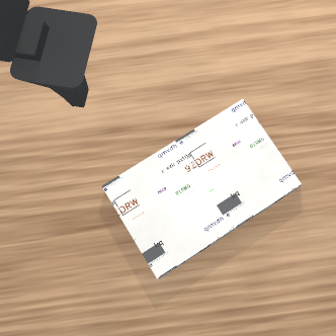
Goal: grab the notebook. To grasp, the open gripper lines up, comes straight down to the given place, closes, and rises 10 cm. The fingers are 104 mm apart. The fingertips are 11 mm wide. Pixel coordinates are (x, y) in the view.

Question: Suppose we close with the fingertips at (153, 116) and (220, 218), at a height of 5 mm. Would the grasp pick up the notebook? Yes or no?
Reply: No
